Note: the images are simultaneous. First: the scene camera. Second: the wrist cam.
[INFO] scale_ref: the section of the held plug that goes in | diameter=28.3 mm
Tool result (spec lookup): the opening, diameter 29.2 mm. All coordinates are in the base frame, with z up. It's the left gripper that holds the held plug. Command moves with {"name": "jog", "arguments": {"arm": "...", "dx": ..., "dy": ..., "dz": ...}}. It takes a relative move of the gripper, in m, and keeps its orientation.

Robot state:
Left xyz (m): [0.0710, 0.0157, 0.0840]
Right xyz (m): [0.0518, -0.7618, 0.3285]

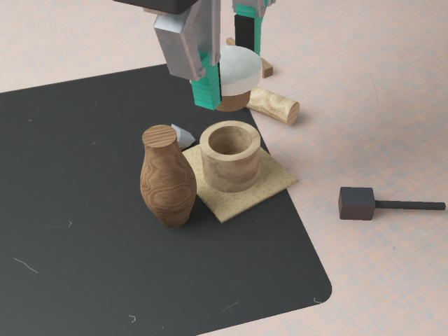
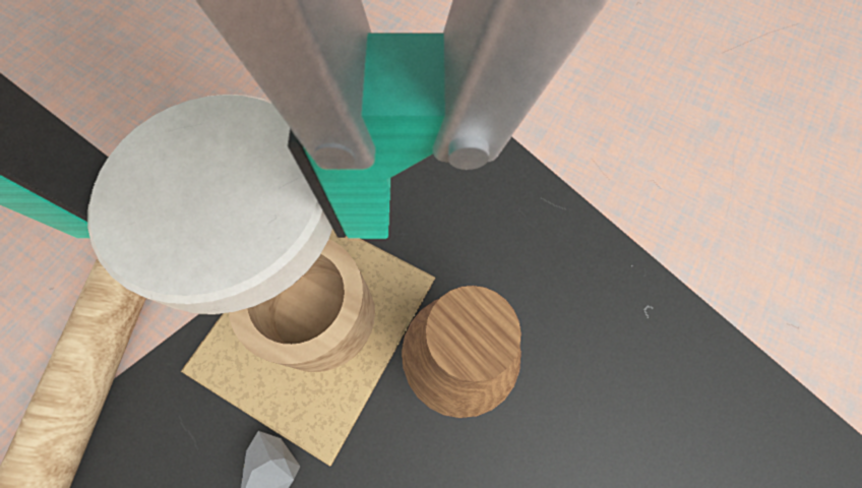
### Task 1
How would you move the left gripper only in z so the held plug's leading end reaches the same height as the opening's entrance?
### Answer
{"name": "jog", "arguments": {"arm": "left", "dx": 0.0000, "dy": 0.0000, "dz": -0.0367}}
